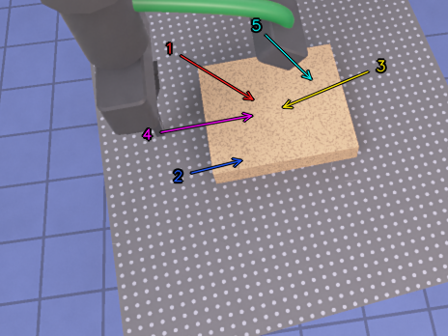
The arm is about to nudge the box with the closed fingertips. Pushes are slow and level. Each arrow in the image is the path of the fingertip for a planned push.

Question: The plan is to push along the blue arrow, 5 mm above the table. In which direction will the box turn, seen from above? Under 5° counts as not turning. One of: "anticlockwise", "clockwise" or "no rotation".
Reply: anticlockwise
